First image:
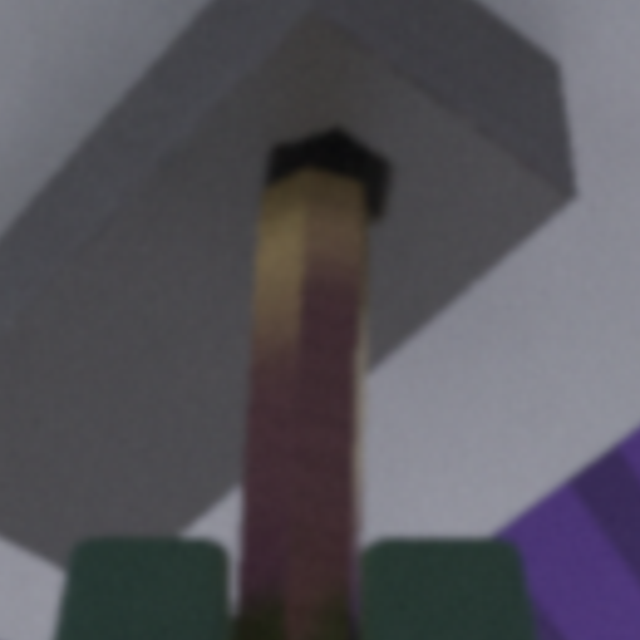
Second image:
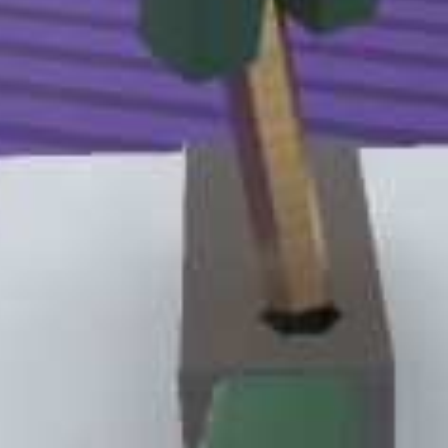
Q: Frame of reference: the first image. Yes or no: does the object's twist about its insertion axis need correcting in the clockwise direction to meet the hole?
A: Yes
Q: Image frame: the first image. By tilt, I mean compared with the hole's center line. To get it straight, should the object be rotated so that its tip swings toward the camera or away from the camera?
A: Away from the camera
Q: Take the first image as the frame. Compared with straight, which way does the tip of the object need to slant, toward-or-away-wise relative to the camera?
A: Away from the camera
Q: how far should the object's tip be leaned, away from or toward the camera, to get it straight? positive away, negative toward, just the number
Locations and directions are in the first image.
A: +12°
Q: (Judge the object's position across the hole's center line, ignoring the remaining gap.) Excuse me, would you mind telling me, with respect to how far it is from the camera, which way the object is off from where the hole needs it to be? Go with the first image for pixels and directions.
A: Too far from the camera
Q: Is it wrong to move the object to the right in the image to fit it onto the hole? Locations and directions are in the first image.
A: No
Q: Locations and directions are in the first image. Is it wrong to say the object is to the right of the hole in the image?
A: Yes
